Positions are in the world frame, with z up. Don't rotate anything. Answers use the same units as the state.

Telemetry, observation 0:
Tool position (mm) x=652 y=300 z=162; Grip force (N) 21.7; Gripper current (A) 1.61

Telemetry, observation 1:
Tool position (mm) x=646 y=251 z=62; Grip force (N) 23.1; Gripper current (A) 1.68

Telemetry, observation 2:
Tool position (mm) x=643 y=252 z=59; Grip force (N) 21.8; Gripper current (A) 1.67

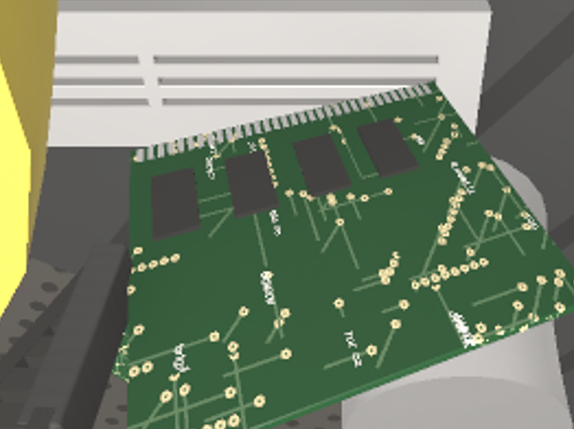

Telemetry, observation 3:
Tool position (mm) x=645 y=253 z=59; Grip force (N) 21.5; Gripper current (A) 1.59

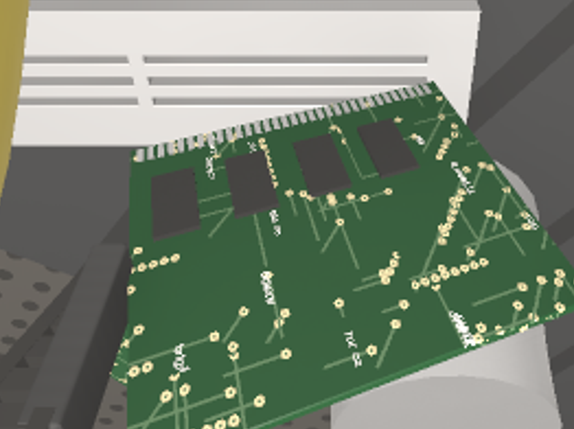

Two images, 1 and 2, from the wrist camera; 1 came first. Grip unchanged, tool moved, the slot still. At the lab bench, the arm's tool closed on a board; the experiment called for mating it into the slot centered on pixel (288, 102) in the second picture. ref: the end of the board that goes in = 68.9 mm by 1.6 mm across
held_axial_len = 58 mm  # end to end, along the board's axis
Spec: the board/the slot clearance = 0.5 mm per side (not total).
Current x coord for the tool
645 mm

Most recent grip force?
21.5 N

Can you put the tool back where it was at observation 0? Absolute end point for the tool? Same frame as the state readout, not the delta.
x=652 y=300 z=162

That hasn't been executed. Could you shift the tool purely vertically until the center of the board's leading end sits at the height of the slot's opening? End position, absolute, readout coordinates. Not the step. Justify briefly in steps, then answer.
Now at x=645 y=253 z=59
Move by x=0 y=0 z=-16
x: 645 + 0 = 645
y: 253 + 0 = 253
z: 59 - 16 = 43
So: x=645 y=253 z=43
